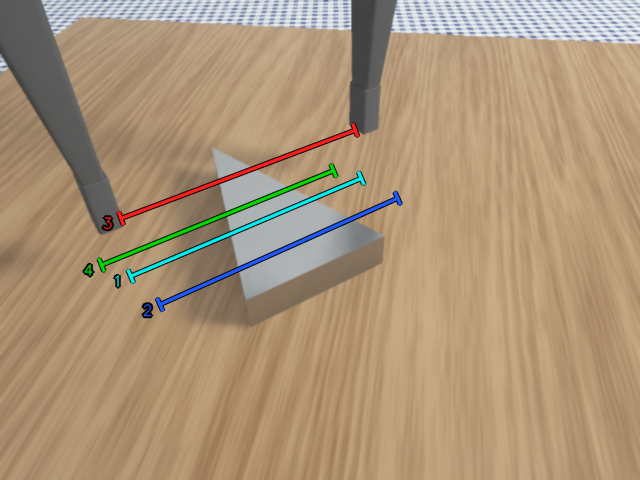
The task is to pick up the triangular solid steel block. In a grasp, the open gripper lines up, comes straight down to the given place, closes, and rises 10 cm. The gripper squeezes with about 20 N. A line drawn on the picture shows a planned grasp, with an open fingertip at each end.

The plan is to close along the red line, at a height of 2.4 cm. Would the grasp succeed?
No.
